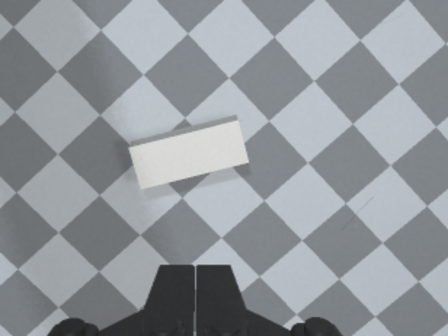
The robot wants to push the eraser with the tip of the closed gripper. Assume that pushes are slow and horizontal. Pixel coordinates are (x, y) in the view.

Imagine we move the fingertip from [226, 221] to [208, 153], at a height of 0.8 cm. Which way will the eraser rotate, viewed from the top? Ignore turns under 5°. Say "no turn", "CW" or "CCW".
CCW

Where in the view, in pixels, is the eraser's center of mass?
[189, 151]

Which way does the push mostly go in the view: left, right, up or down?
up
